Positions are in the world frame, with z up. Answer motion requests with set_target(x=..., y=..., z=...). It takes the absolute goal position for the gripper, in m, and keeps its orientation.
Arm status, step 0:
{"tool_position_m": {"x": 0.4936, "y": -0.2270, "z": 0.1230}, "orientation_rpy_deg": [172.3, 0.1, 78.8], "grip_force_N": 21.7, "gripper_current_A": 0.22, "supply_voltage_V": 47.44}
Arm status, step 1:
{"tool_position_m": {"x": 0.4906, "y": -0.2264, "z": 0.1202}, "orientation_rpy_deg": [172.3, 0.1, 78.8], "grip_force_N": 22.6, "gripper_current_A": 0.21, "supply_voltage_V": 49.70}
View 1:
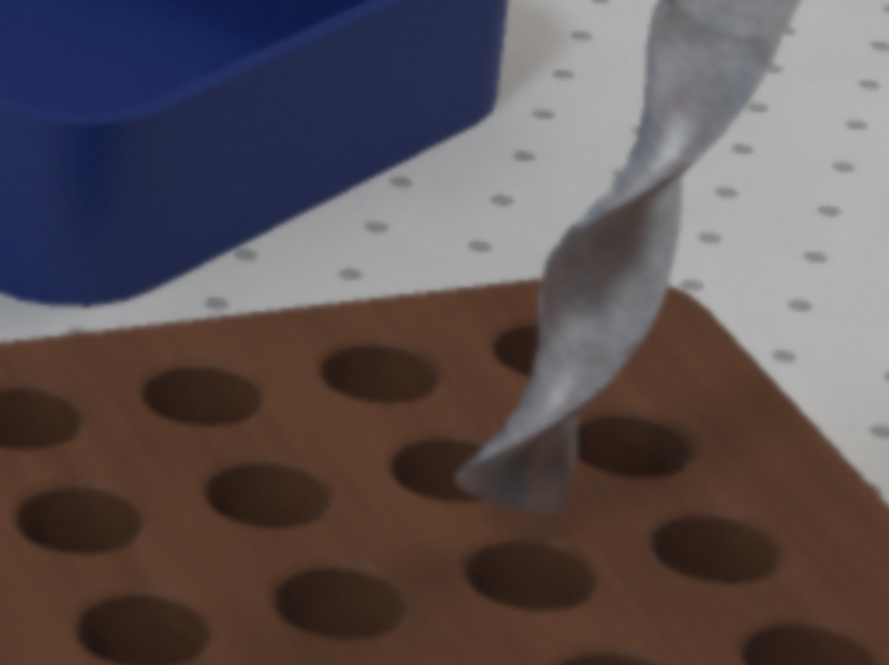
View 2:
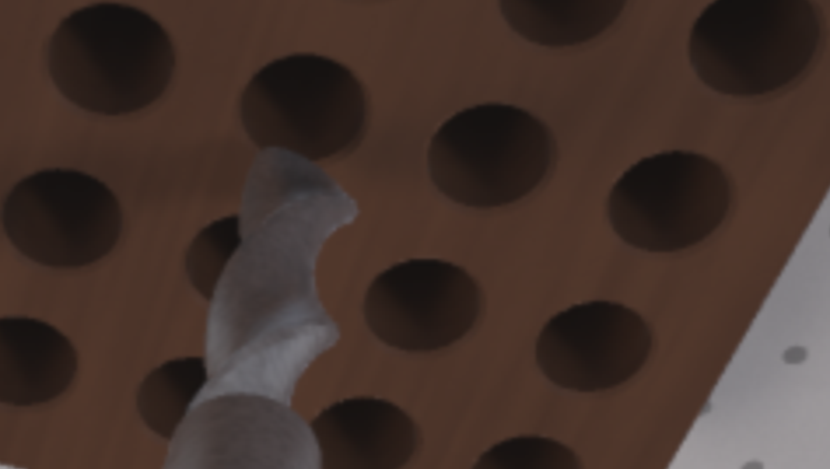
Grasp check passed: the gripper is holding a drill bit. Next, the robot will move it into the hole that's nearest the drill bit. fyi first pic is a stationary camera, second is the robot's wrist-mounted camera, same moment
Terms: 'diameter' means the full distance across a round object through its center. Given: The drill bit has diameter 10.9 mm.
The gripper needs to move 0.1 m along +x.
set_target(x=0.5906, y=-0.2264, z=0.1202)
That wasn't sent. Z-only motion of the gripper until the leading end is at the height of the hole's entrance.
set_target(x=0.4906, y=-0.2264, z=0.1138)
